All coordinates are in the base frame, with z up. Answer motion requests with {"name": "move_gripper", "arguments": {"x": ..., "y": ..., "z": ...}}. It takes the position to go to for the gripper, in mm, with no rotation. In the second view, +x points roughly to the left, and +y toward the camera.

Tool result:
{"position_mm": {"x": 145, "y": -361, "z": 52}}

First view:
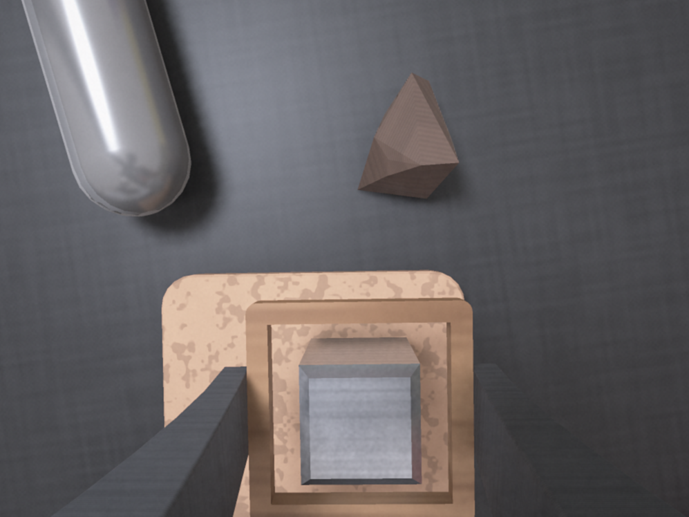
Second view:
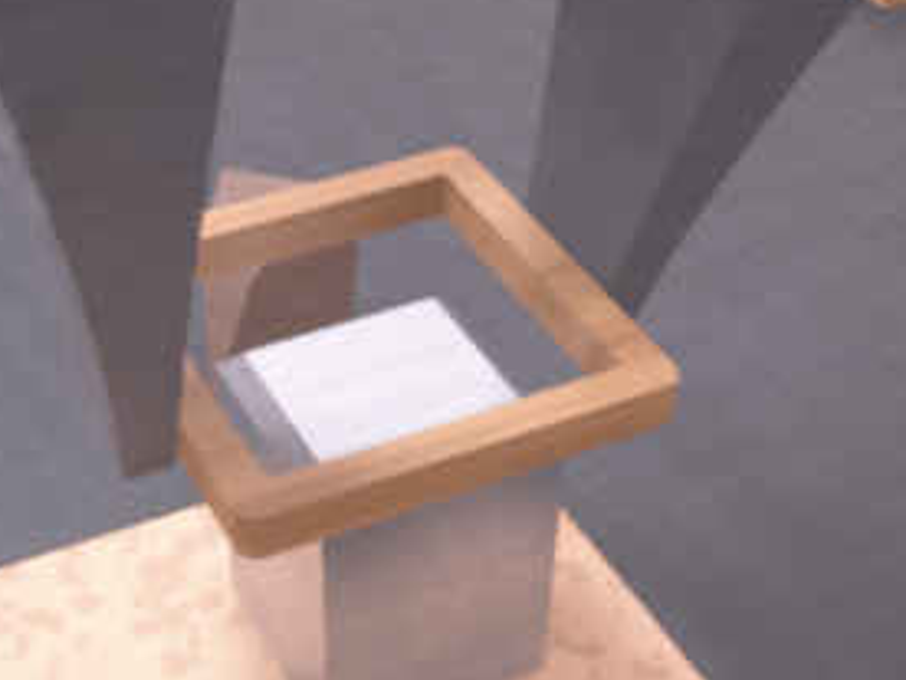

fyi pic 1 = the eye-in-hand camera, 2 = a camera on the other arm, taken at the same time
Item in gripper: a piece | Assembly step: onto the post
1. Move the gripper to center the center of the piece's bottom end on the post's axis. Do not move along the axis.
{"name": "move_gripper", "arguments": {"x": 143, "y": -357, "z": 52}}
